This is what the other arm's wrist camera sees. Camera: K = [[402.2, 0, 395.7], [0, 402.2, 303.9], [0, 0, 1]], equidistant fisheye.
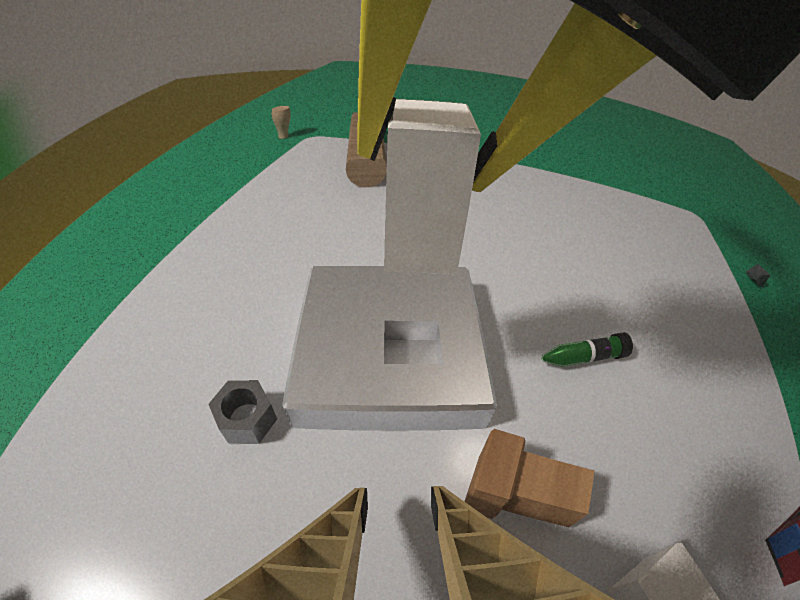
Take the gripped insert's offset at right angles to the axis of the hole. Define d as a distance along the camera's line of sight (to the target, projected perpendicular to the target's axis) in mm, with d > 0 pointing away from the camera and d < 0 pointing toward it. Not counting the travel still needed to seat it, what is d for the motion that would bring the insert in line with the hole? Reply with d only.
0.9
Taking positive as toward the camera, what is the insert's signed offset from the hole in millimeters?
+0.9 mm
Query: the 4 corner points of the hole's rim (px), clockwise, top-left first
[384, 320], [438, 320], [443, 363], [383, 363]
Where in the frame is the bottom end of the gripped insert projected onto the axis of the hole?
[419, 250]
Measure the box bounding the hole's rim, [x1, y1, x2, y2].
[383, 320, 443, 363]
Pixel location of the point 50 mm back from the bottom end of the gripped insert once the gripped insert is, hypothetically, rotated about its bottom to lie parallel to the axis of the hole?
[428, 122]
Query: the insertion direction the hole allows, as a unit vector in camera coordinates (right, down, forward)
[-0.02, 0.72, 0.70]
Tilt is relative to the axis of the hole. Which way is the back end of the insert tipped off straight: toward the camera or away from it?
The back end is tipped toward the camera.
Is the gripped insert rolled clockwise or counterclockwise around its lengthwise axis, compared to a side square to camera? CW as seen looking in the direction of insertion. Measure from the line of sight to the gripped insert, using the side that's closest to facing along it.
counterclockwise
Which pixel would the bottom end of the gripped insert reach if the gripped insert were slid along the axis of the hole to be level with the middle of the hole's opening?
[412, 342]
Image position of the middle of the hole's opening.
[412, 341]
